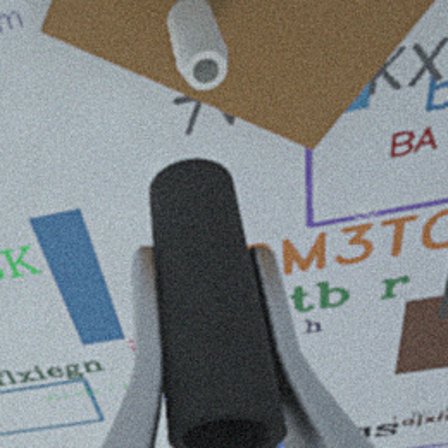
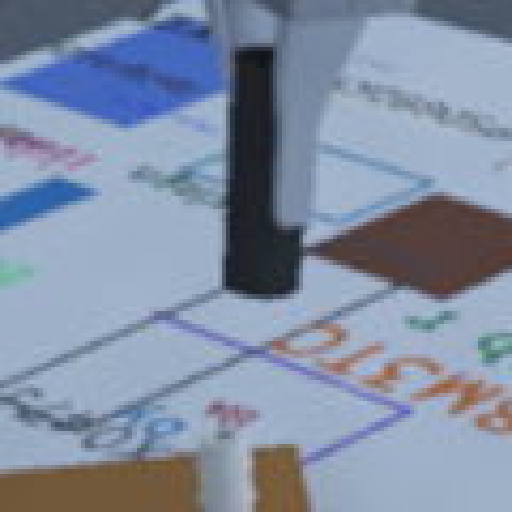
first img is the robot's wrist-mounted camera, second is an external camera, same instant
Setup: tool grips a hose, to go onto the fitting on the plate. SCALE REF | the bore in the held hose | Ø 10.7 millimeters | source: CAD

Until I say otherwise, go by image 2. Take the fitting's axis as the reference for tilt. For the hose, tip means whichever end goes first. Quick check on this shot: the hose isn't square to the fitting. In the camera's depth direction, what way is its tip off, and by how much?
Toward the camera, 4°
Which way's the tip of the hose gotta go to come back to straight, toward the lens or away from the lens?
Away
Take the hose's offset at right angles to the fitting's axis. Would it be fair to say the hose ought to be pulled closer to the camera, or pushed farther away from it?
pushed
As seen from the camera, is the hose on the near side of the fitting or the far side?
near
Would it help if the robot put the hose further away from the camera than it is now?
Yes
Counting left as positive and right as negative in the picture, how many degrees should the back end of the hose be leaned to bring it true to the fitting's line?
7°
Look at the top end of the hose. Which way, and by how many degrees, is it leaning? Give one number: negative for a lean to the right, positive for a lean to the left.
-7°
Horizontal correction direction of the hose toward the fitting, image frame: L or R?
L
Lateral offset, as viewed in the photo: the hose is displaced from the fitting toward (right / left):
Right
